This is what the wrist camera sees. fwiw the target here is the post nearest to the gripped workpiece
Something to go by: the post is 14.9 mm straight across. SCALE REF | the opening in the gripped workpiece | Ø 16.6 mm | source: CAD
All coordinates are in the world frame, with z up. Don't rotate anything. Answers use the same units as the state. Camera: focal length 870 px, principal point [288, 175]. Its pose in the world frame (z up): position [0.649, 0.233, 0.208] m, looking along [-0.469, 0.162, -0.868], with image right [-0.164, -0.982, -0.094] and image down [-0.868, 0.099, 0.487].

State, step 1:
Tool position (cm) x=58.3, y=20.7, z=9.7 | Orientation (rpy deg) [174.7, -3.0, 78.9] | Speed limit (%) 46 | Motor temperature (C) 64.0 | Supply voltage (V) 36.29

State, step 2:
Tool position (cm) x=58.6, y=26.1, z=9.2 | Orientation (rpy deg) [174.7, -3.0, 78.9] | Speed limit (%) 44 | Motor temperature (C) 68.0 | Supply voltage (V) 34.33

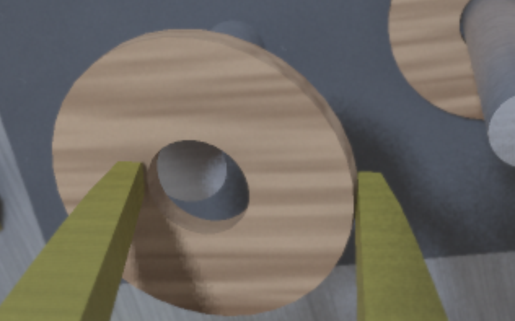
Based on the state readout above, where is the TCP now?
x=58.6, y=26.1, z=9.2
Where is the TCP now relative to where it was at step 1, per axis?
x=0.3, y=5.4, z=-0.5
